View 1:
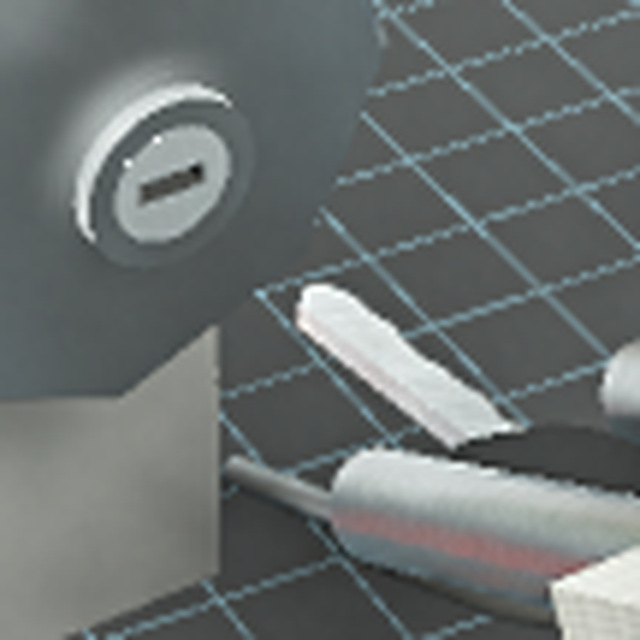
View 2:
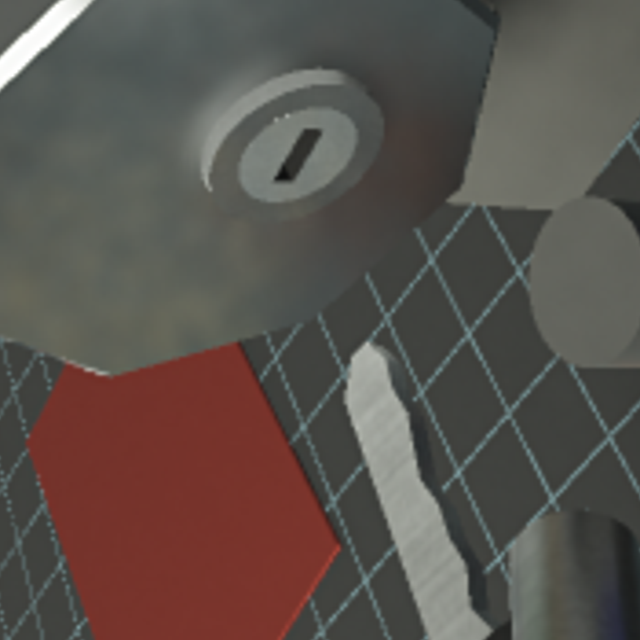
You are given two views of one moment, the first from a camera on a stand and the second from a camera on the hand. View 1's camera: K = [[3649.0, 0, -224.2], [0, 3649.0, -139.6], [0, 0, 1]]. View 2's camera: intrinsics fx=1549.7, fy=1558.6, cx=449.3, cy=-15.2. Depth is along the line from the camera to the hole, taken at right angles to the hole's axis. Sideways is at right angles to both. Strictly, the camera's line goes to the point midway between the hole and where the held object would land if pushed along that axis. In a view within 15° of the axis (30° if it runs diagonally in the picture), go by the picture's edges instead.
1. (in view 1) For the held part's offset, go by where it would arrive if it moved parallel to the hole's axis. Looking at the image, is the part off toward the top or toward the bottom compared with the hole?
It's off toward the top of the image.
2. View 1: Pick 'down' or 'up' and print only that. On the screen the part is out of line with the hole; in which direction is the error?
up
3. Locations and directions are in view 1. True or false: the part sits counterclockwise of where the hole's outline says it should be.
False.
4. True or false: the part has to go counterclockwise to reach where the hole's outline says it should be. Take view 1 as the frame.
True.
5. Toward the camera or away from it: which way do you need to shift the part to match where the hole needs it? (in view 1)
Away
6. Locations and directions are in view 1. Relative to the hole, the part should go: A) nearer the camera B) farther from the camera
B
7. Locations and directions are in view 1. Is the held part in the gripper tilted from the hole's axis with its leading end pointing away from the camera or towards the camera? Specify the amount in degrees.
6° away
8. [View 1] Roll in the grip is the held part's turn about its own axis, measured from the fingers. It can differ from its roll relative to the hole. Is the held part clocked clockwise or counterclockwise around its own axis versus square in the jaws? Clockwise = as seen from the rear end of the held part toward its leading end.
clockwise
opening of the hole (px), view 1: (172, 183)
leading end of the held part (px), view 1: (312, 295)
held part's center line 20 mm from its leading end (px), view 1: (440, 395)
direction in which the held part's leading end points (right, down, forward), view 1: [-0.43, -0.33, 0.84]
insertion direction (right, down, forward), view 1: [-0.45, -0.43, 0.78]
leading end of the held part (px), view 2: (367, 351)
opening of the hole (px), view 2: (298, 155)
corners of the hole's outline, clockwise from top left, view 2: (303, 127), (324, 129), (293, 182), (272, 181)
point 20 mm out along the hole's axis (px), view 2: (378, 303)
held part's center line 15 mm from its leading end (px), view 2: (420, 492)
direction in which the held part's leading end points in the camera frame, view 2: [-0.33, -0.60, 0.73]
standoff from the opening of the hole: 25 mm
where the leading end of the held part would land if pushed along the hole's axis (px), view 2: (267, 159)
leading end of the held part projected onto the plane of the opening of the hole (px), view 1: (164, 158)
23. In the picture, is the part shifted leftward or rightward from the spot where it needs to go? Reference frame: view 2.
It's shifted leftward.
